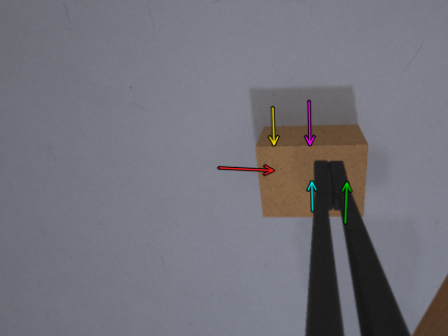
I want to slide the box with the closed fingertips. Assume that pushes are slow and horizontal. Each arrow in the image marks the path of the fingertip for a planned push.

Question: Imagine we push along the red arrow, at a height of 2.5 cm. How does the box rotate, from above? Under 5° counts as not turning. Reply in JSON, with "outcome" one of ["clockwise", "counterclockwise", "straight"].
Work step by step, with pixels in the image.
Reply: The push goes from (219, 167) to (272, 170).
In the image, it goes mostly right.
The center of mass is at (311, 169). Projected to the push's height, it's at (311, 174).
The push's line passes through the center of mass.
Pushing right, through the center of mass, slides it with almost no turn.
Answer: {"outcome": "straight"}
